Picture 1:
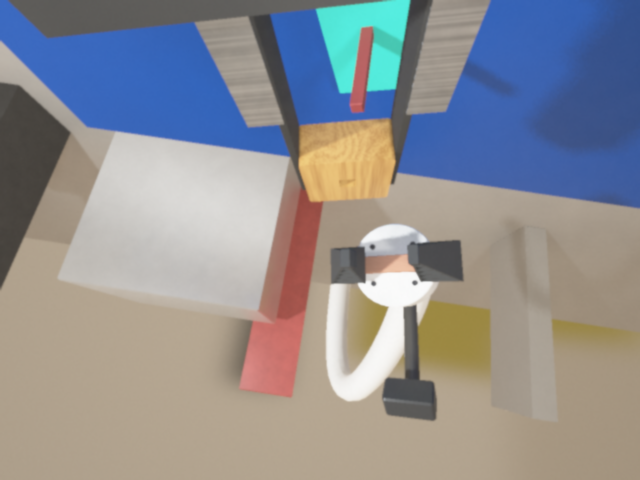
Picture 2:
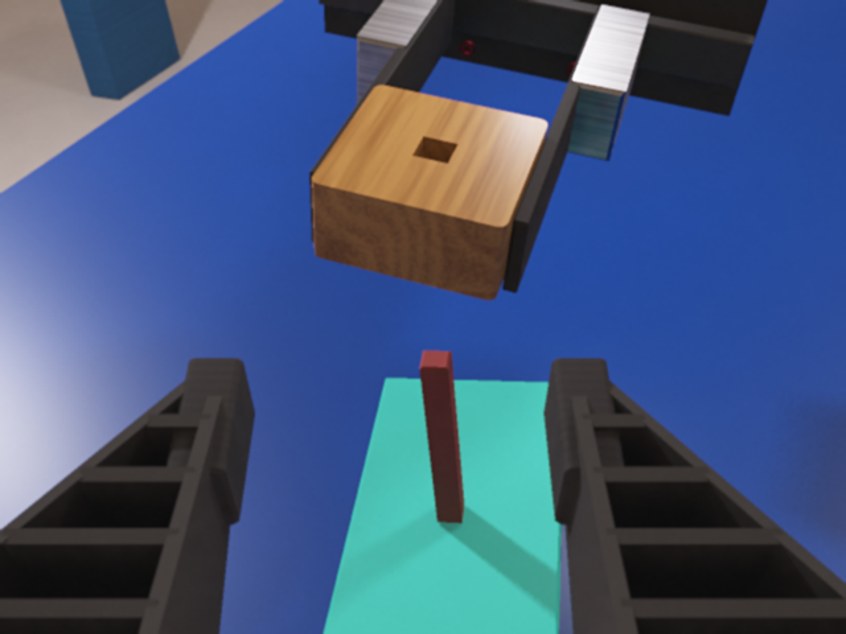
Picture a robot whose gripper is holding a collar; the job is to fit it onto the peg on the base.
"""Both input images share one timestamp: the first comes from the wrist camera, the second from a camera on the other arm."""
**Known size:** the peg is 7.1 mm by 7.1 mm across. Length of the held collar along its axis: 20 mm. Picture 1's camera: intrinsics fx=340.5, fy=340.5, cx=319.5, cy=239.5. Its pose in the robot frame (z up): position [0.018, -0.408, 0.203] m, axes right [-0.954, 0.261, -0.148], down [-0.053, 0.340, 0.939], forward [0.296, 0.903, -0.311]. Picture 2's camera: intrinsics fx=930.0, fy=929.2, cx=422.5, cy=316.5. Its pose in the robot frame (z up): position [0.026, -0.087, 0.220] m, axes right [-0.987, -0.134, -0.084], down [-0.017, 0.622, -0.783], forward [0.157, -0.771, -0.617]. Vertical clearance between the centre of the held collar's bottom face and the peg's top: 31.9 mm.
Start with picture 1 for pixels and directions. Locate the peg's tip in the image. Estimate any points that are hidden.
(356, 108)
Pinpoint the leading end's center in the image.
(345, 146)
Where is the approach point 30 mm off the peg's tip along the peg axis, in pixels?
(350, 155)
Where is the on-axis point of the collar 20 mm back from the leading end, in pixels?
(347, 182)
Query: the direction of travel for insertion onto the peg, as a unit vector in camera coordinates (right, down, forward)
[0.15, -0.94, 0.31]
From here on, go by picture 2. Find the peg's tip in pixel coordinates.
(435, 358)
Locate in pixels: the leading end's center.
(429, 223)
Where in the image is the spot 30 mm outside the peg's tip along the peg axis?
(425, 257)
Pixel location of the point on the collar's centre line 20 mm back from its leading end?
(435, 150)
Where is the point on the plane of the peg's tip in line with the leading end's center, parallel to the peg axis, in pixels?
(439, 330)
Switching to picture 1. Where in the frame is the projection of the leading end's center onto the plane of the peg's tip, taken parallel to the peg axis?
(353, 94)
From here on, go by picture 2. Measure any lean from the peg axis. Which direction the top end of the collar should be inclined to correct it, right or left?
It should be inclined to the left.
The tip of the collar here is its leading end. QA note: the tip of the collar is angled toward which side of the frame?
Left
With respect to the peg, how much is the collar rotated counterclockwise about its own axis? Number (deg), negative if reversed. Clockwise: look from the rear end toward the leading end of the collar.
-10
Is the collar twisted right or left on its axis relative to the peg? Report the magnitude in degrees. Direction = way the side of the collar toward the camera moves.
left, 10 deg
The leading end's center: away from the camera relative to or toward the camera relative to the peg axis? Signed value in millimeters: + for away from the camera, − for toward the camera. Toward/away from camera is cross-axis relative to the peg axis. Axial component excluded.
10.7
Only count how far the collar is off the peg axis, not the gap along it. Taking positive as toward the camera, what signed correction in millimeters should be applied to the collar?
+10.7 mm
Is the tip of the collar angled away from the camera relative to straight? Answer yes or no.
yes
